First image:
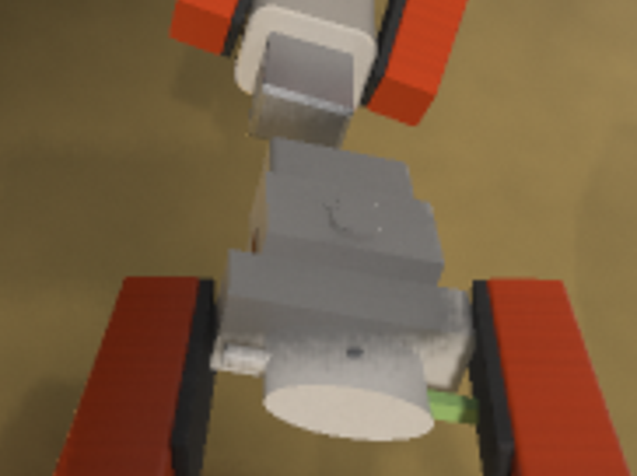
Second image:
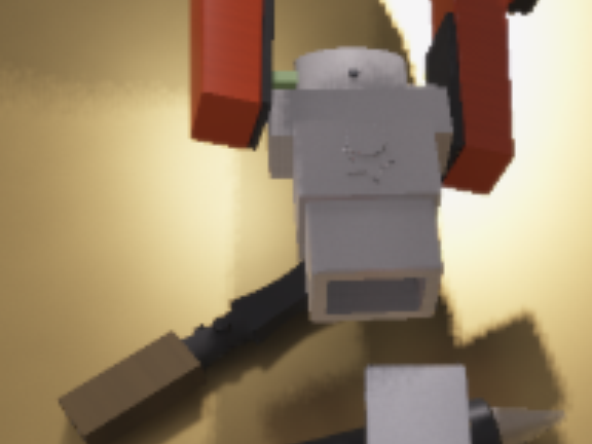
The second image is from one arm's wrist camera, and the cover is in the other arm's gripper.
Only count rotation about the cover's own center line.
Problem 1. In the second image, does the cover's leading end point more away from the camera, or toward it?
toward

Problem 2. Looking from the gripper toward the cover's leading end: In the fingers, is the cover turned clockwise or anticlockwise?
clockwise

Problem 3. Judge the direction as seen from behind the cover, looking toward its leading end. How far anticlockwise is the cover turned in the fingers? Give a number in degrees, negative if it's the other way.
-14

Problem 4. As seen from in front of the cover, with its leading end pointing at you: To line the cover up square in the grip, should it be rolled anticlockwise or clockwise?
clockwise
